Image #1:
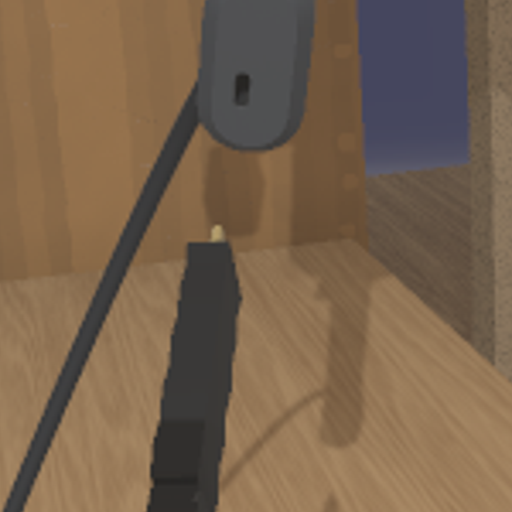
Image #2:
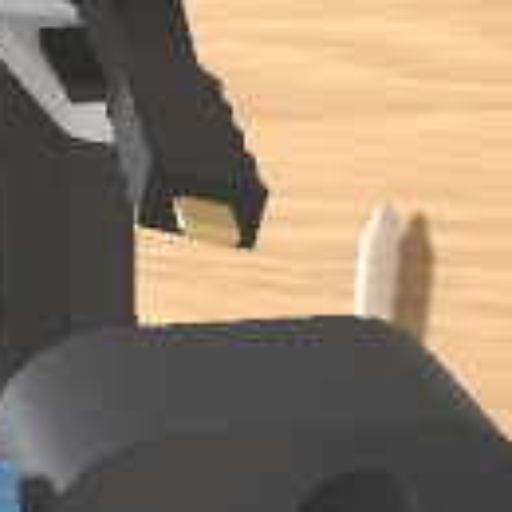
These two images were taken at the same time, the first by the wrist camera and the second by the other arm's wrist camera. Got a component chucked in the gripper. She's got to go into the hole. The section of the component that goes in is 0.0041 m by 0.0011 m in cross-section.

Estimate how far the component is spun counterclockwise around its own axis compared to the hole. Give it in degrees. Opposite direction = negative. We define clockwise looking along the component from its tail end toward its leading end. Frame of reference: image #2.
+12

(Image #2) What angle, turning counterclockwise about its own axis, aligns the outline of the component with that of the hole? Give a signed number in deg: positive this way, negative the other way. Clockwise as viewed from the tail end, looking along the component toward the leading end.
-12

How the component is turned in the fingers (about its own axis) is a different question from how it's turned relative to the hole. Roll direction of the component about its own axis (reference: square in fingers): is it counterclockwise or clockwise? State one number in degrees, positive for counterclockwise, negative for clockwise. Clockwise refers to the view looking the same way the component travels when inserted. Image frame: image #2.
+15

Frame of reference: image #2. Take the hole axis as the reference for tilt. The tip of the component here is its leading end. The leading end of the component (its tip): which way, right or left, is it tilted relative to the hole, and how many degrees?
Left, 8°

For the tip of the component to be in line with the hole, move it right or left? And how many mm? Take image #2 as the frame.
left, 4 mm
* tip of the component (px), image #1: [219, 238]
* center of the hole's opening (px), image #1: [241, 90]
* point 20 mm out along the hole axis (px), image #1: [227, 172]
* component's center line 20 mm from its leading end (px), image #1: [200, 375]
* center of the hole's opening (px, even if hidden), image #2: [268, 400]
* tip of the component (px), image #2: [210, 233]
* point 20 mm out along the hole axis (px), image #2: [181, 274]
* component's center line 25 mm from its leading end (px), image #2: [172, 124]
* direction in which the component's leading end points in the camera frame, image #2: [0.00, 0.27, -0.96]
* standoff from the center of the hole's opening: 28 mm
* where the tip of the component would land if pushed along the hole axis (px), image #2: [335, 398]
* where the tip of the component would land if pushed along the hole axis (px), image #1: [240, 117]
